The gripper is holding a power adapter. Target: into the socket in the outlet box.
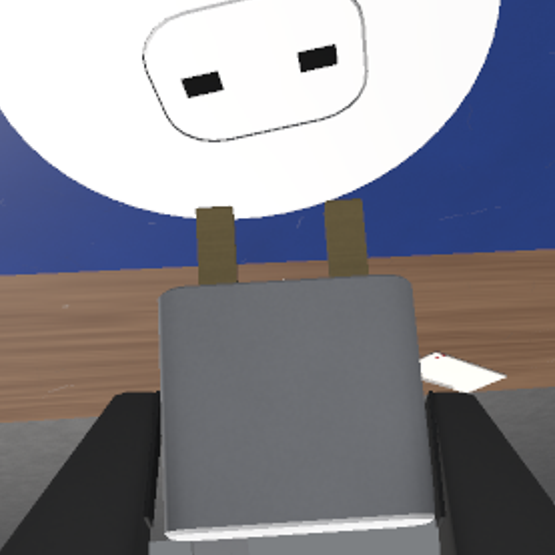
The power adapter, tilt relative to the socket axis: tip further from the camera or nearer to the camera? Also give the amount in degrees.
Nearer, 4°
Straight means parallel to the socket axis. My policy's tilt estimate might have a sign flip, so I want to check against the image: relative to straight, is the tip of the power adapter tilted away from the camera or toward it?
The tip is tilted toward the camera.
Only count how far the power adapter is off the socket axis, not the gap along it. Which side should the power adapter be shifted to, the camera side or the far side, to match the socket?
The far side, 1.4 mm.
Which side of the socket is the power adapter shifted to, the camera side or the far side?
The camera side, 1.4 mm.
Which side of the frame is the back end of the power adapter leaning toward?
Left
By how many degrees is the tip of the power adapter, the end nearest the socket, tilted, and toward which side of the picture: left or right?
4° to the right
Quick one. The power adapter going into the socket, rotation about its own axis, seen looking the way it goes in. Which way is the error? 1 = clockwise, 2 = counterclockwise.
1
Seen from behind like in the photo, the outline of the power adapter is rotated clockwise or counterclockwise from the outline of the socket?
clockwise
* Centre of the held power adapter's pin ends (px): (278, 207)
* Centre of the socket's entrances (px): (259, 71)
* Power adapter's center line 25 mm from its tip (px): (288, 344)
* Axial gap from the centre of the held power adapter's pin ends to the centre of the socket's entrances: 30.4 mm
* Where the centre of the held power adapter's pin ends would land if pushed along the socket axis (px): (258, 66)
